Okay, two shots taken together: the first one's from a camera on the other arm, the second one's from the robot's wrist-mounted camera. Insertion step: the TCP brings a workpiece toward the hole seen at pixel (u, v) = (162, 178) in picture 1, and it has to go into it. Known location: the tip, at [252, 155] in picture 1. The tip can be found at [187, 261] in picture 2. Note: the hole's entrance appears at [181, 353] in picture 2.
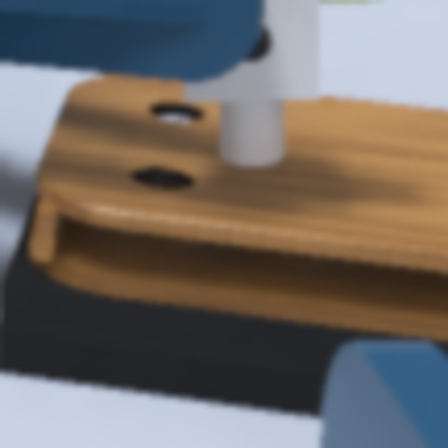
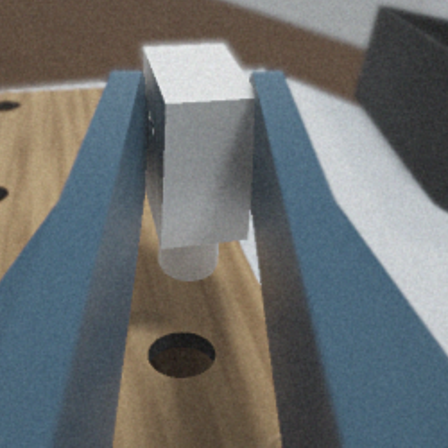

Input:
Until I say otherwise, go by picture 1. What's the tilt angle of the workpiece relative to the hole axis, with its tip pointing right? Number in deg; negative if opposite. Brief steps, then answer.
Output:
Tip at [252, 155]
10 mm back along its center line: [251, 94]
If it were straight, that would be at [260, 94]
The difference has a component of 9.0 px left
At about 6.62 px/mm, that's 9.0 / 6.62 = 1.4 mm
Its tail end leans asin(1.4 / 10) = 8° that way, so its tip points right
Final answer: 8
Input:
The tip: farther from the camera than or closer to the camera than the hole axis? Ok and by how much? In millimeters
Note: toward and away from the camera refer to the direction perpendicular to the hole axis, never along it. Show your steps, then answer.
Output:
Picture 1: tip at [252, 155], hole at [162, 178]
Picture 2: tip at [187, 261], hole at [181, 353]
Let g be the gap along the axis, d the offset away from picture 1's camera, and s the offset to the right in picture 1
s ≈ 13.4 mm
In picture 1 it looks 5.1 mm out along the axis: 0.93 g + 0.36 d - 0.01 s = 5.1
In picture 2 it looks 1.0 mm across the axis (right is positive): -0.98 d - 0.18 s = 1.0
Solving: g = 7.0 mm, d = -3.5 mm
Final answer: 3.5 mm closer
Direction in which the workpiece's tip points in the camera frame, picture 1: [0.07, 0.93, 0.37]
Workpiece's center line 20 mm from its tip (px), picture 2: [193, 157]
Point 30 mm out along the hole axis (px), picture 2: [182, 167]
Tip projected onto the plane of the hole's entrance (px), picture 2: [187, 298]
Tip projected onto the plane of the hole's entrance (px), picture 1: [247, 196]
